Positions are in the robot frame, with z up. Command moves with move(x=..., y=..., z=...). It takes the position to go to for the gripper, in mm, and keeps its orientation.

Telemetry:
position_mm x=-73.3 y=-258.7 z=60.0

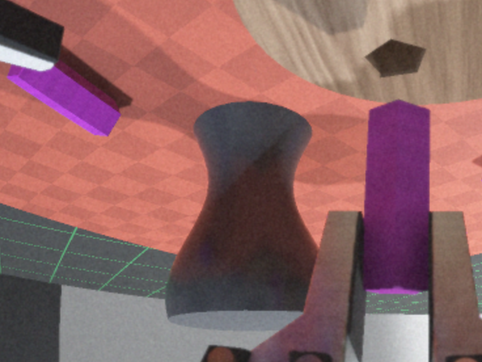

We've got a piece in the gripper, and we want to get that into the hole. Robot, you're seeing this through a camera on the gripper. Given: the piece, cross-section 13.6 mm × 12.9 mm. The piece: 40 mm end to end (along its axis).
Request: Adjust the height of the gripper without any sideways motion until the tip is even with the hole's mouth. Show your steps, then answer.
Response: Now at x=-73.3 y=-258.7 z=60.0
Move by x=0.0 y=0.0 z=-14.9
x: -73.3 + 0.0 = -73.3
y: -258.7 + 0.0 = -258.7
z: 60.0 - 14.9 = 45.1
Answer: move(x=-73.3, y=-258.7, z=45.1)
